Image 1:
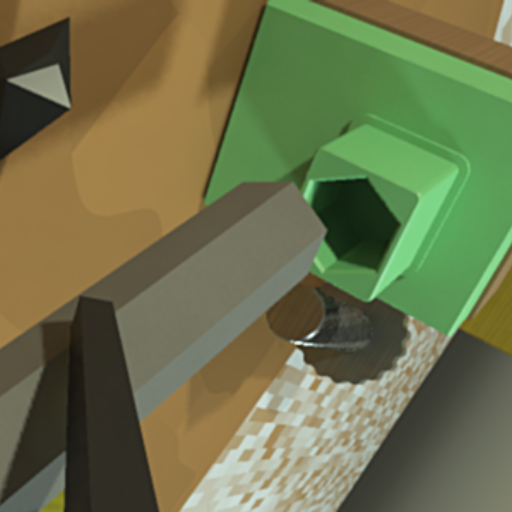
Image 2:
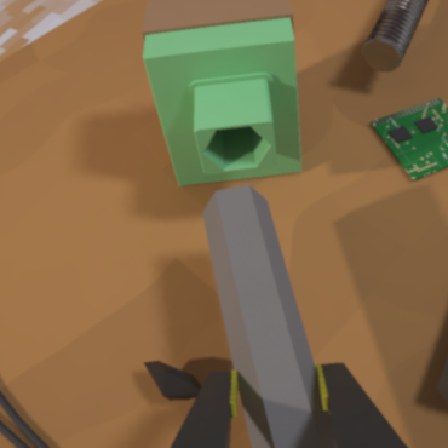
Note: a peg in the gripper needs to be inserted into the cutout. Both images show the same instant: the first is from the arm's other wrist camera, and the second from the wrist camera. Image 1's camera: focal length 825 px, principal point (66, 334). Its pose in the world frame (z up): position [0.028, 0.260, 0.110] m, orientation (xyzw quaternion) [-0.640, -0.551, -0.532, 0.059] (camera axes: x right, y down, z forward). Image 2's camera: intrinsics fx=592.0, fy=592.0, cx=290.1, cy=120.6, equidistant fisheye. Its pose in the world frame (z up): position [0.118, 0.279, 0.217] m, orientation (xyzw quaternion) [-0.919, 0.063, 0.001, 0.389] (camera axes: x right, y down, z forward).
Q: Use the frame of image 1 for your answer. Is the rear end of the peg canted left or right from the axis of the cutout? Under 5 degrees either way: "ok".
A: ok
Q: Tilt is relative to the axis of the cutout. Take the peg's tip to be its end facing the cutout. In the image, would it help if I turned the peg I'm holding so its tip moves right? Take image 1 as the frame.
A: No
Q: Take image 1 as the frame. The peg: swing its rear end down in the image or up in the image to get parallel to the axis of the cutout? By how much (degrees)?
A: 7 degrees up
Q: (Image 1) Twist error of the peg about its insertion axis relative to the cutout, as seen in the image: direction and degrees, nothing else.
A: clockwise 2°
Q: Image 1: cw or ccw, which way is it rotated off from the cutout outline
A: cw
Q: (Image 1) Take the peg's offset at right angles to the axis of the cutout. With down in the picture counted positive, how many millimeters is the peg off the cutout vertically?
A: -4.2 mm
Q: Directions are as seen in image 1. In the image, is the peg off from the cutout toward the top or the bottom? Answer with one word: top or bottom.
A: top
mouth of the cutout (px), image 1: (343, 226)
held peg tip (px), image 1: (275, 228)
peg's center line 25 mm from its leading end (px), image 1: (203, 283)
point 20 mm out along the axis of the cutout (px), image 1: (300, 257)
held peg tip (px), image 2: (234, 206)
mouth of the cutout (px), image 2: (236, 149)
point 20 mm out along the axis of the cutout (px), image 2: (240, 193)
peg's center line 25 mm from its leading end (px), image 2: (249, 267)
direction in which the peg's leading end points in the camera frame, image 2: [-0.24, -0.67, 0.70]
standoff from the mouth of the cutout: 19.5 mm
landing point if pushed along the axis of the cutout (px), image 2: (232, 163)
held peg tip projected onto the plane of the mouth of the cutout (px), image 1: (318, 200)
